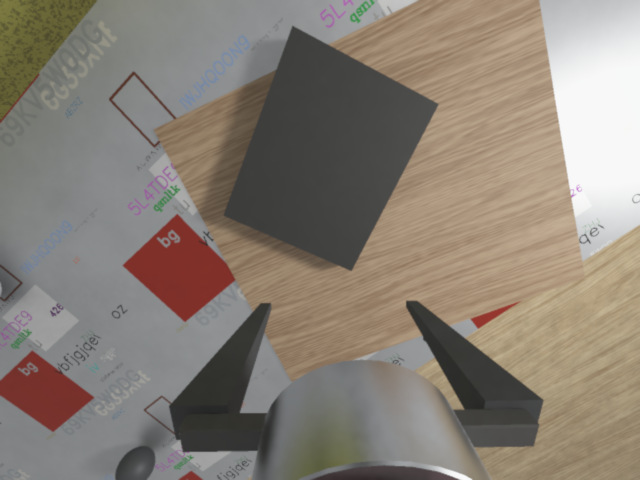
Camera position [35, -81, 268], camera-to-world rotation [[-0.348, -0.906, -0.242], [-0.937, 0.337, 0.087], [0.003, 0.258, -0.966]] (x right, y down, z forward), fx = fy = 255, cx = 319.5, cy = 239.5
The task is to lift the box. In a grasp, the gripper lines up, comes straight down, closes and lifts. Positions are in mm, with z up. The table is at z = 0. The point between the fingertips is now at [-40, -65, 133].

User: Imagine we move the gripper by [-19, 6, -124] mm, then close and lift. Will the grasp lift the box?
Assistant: No.

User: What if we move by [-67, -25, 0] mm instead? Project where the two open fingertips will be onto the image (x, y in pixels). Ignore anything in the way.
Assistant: [348, 381] and [471, 379]

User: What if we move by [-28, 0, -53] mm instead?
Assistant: [296, 301] and [393, 299]

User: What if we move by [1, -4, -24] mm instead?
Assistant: [283, 284] and [399, 282]

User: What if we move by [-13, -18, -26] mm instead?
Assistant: [309, 294] and [423, 292]

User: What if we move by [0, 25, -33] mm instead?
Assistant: [247, 293] and [357, 291]

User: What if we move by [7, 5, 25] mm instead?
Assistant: [245, 323] and [408, 320]

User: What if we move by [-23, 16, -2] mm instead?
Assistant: [263, 343] and [390, 341]

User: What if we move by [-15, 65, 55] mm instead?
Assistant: [117, 453] and [308, 450]
